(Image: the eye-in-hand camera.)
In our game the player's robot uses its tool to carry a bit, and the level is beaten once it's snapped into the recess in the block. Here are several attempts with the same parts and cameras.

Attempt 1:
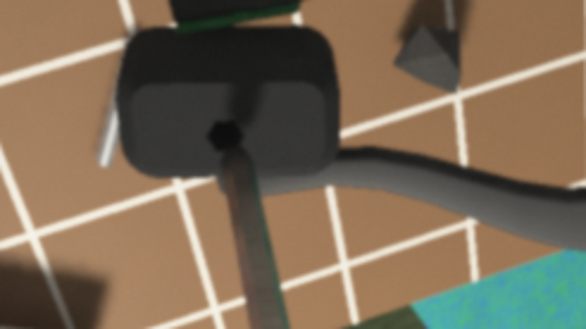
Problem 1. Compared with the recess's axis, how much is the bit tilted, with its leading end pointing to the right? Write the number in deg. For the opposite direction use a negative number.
-5.2
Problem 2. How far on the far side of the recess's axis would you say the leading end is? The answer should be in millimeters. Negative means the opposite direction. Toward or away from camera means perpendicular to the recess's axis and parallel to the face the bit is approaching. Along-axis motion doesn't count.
1.6
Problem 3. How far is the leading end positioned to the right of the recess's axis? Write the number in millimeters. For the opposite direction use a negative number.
1.5

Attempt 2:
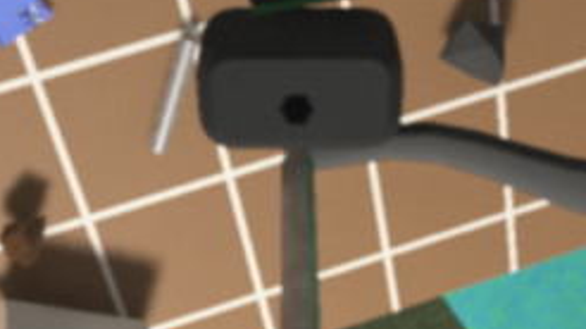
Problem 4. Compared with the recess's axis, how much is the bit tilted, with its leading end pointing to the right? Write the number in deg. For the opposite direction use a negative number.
0.0
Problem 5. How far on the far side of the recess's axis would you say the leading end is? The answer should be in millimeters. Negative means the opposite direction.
0.0
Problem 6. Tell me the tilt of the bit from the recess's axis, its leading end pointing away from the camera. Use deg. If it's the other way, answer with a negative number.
0.0
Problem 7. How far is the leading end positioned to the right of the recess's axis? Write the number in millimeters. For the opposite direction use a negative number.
0.0

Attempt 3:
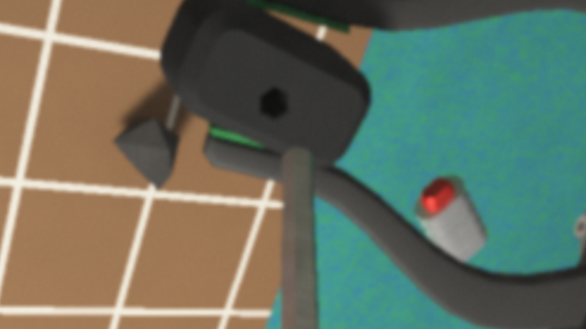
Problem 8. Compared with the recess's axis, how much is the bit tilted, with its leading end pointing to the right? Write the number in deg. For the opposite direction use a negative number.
16.8
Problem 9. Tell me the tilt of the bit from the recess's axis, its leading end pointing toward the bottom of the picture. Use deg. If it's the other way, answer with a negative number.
-2.6
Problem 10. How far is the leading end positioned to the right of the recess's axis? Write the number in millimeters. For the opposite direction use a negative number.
-3.7

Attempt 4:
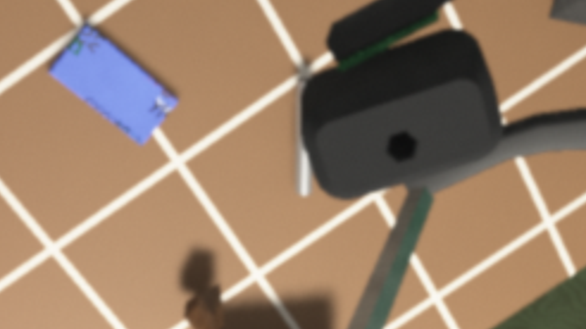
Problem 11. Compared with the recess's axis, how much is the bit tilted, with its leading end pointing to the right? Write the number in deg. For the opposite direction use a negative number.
12.8
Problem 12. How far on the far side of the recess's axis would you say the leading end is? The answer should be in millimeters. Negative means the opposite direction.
-2.1
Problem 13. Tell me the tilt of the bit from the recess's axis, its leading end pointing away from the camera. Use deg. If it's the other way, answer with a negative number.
8.0
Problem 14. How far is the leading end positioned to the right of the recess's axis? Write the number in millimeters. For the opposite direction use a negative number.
1.1
